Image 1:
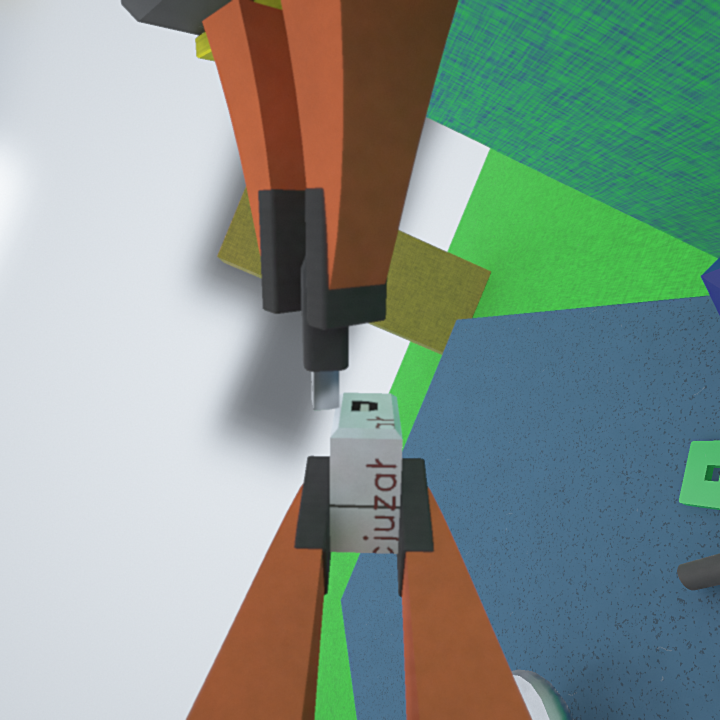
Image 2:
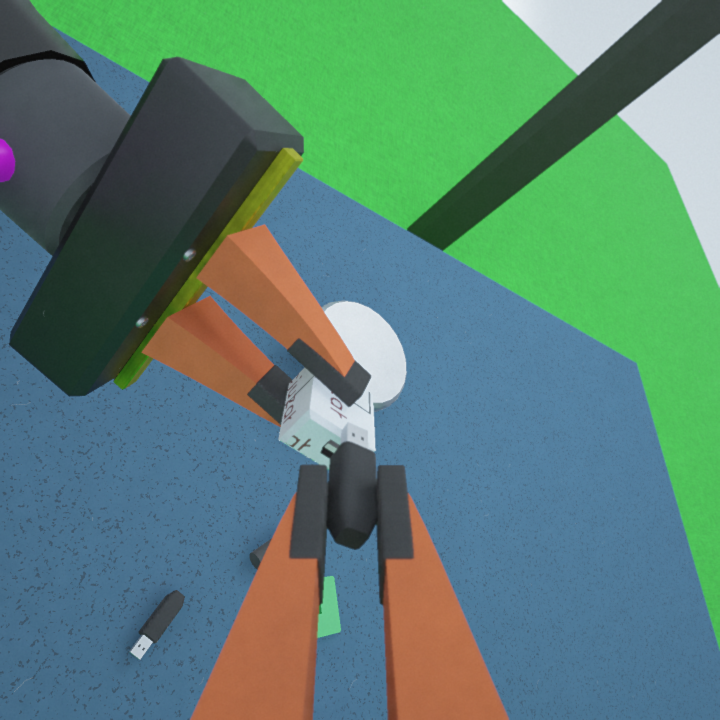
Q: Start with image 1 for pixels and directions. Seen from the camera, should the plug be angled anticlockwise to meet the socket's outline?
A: No
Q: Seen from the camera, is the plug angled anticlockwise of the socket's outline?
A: Yes
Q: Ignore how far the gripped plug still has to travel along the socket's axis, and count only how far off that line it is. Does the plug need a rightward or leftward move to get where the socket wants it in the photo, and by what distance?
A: Rightward, 11 mm
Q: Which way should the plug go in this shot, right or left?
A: It should go right.
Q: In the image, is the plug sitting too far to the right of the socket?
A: No
